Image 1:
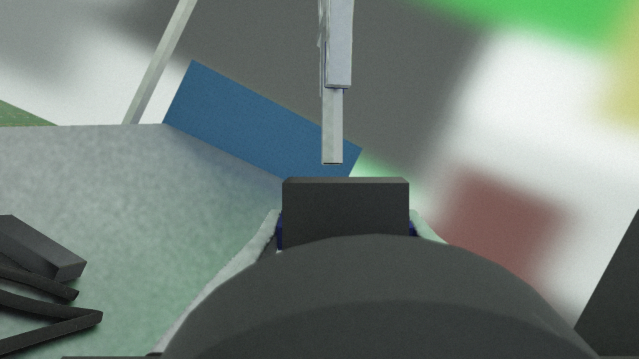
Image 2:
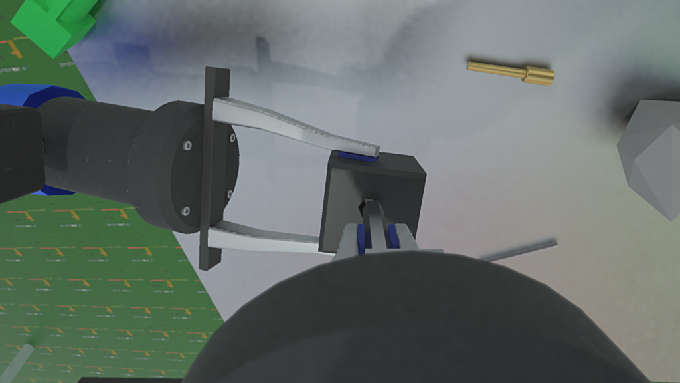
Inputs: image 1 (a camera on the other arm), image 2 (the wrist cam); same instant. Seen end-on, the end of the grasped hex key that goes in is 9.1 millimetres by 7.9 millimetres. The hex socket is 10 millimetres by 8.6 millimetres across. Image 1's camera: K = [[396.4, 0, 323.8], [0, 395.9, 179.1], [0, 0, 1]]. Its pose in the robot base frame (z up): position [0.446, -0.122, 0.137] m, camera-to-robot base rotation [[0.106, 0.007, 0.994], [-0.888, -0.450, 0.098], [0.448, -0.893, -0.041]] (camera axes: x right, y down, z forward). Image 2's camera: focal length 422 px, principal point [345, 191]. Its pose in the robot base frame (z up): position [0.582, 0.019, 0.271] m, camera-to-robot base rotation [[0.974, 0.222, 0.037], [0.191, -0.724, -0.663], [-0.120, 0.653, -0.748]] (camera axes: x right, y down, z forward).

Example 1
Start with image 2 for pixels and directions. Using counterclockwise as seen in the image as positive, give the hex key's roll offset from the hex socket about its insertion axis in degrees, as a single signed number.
7
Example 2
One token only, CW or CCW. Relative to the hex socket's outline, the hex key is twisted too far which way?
CCW
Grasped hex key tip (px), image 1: [331, 164]
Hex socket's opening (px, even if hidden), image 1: [335, 177]
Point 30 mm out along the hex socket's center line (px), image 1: [335, 101]
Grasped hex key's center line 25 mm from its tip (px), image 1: [331, 101]
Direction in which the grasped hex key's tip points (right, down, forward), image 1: [0.00, 1.00, 0.00]
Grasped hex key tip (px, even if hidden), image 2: [372, 209]
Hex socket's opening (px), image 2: [369, 208]
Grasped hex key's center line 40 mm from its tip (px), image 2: [377, 244]
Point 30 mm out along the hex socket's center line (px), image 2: [372, 231]
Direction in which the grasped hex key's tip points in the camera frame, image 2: [0.02, -0.26, 0.97]
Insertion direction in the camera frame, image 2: [0.02, -0.26, 0.97]
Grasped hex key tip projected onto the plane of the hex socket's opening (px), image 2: [372, 206]
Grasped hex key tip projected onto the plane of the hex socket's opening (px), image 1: [331, 177]
